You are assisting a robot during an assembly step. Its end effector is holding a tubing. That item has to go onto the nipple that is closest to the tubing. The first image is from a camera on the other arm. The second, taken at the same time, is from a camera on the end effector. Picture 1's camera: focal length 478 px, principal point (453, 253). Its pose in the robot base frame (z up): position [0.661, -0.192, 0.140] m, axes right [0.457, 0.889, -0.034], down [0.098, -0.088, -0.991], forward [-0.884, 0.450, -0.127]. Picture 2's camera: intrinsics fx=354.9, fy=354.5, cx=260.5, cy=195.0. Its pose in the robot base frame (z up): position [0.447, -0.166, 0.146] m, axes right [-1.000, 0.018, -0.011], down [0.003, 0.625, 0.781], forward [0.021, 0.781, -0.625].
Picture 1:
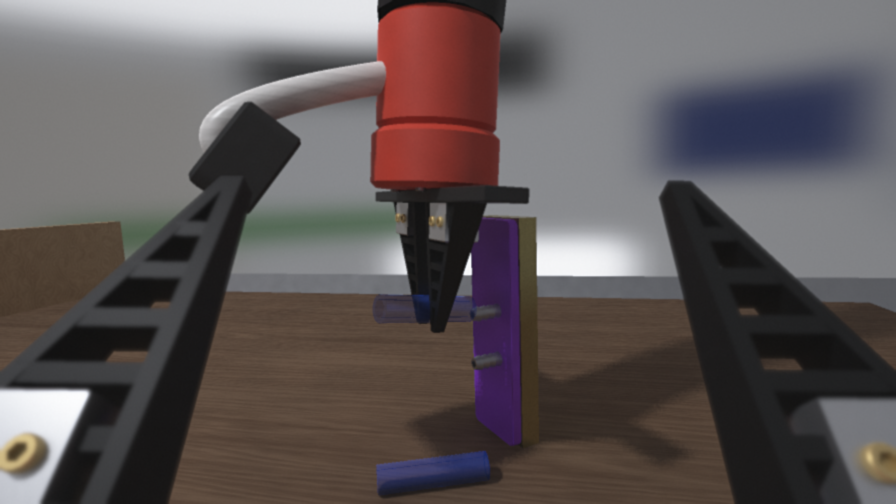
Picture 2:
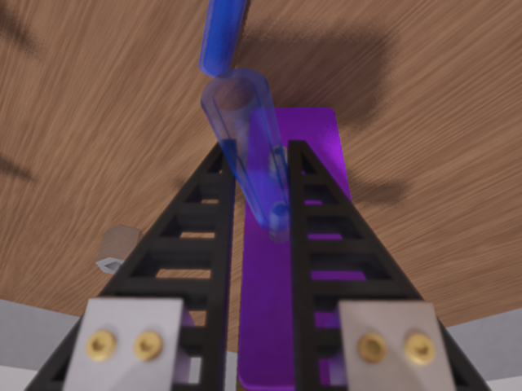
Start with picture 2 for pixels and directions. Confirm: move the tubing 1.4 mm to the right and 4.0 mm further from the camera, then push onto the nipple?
No. Tilt the tubing's back end 9° to the right and 11° further from the camera, pivoting on its leading end. Then make that move, and push it straight on.
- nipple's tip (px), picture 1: (472, 314)
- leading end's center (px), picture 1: (468, 309)
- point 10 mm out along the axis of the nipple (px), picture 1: (455, 317)
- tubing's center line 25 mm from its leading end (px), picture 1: (430, 308)
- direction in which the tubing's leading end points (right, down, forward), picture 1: [0.79, 0.07, 0.61]
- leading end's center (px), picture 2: (276, 213)
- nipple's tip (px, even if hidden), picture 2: (280, 208)
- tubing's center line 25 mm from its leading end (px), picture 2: (261, 172)
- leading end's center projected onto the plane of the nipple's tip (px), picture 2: (276, 218)
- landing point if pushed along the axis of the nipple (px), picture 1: (473, 308)

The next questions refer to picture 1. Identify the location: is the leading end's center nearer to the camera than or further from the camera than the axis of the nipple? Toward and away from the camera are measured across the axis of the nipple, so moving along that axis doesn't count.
nearer
